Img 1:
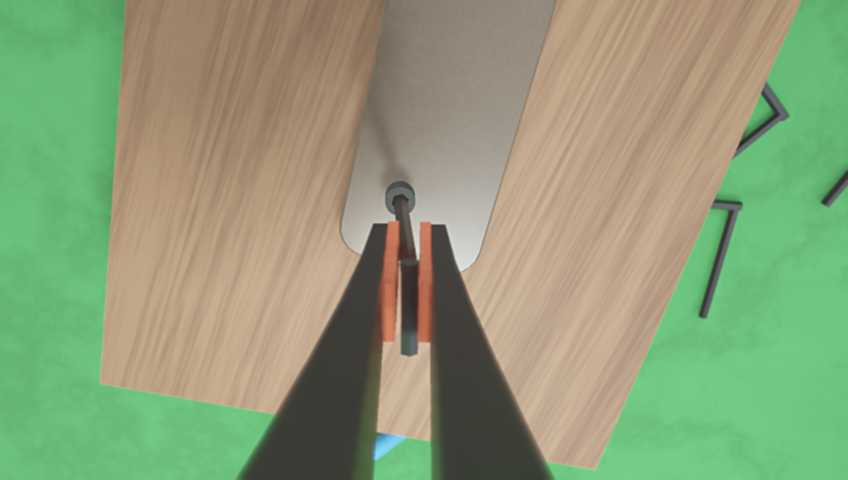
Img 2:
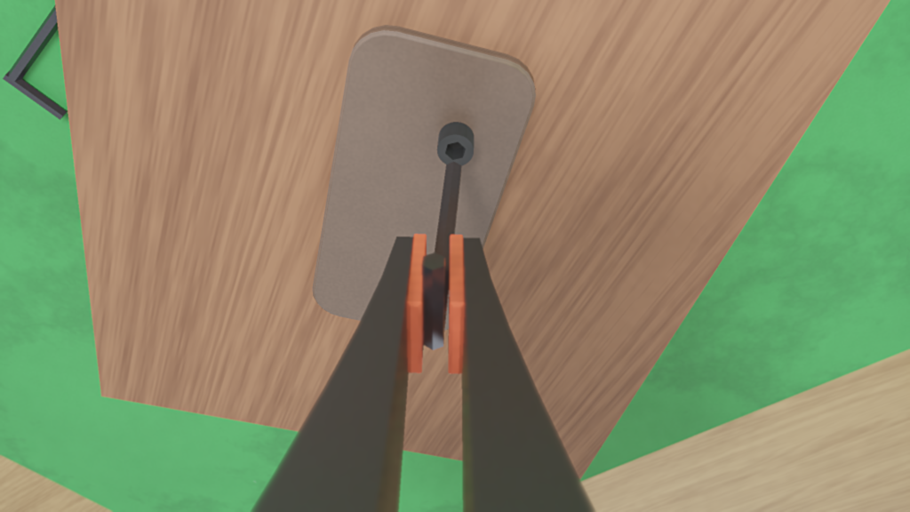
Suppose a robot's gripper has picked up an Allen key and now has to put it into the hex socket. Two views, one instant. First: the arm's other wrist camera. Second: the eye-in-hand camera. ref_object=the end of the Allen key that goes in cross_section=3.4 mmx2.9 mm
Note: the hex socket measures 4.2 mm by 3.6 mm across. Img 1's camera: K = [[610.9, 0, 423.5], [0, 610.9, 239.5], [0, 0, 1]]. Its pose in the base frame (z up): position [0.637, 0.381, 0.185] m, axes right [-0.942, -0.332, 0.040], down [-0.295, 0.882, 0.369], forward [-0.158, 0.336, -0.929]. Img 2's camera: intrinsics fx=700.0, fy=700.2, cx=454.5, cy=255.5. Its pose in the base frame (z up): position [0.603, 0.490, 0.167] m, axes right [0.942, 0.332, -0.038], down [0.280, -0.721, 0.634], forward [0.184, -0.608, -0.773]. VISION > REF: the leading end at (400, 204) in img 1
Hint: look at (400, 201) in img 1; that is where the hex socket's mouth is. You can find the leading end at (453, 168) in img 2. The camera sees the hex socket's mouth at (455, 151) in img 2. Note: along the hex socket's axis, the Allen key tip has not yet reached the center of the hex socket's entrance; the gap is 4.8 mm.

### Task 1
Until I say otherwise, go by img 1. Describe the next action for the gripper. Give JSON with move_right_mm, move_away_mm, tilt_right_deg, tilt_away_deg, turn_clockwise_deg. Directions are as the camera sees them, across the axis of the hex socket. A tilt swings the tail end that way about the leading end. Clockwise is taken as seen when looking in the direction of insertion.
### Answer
{"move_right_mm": -0.1, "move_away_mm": 0.9, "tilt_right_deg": -2, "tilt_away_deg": 3, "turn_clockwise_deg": 13}
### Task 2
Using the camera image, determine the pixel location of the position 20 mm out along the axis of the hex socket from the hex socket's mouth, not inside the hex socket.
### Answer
(400, 232)
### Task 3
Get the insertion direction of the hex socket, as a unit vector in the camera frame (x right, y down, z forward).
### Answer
[-0.04, -0.37, 0.93]
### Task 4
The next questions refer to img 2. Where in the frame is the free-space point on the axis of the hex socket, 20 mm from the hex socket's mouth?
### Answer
(450, 212)
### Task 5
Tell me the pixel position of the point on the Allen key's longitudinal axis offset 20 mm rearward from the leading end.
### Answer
(445, 238)
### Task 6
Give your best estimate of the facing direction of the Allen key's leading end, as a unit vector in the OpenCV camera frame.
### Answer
[0.07, -0.67, 0.73]
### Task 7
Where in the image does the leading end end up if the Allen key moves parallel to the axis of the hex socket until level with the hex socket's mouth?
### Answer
(454, 154)
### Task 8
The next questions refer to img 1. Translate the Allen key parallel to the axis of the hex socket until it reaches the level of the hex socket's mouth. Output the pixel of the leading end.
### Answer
(400, 198)
